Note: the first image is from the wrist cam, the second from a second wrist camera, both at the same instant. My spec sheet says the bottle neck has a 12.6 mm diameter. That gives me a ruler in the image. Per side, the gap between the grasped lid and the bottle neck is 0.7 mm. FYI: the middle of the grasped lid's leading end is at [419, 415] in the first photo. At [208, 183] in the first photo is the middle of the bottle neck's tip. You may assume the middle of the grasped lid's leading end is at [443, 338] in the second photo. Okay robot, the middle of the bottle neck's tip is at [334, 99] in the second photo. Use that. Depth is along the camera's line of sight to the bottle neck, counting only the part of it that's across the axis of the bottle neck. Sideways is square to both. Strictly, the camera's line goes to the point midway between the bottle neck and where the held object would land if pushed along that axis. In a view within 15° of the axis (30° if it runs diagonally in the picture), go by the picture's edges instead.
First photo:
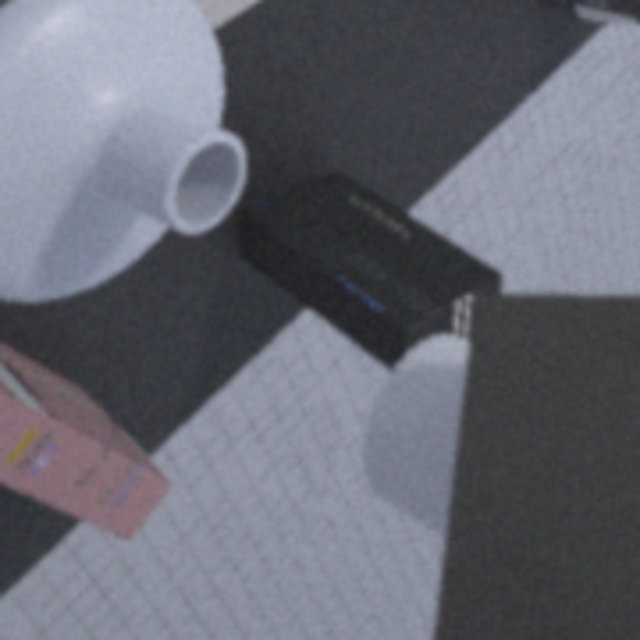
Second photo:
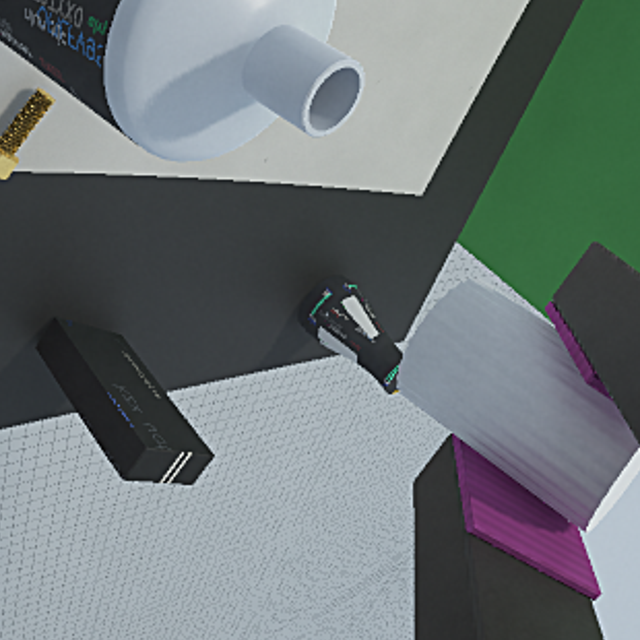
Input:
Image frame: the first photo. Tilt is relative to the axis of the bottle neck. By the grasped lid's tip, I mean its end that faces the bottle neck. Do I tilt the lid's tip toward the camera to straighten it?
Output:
Yes.
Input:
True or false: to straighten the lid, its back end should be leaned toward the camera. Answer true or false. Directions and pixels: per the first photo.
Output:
false
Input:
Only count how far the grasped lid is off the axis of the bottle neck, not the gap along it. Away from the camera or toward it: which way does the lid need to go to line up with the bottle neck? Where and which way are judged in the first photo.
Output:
toward
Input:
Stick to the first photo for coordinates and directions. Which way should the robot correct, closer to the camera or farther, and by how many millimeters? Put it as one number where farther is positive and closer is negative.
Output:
-12.2 mm
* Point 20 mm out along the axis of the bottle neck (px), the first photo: [331, 235]
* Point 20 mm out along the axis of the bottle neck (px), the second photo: [444, 169]
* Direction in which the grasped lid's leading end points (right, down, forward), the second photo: [-0.74, -0.56, 0.37]
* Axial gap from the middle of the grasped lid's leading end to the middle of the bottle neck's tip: 33.2 mm
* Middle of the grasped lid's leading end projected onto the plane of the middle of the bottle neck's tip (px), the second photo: [264, 203]
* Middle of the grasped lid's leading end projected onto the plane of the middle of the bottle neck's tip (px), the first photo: [212, 310]
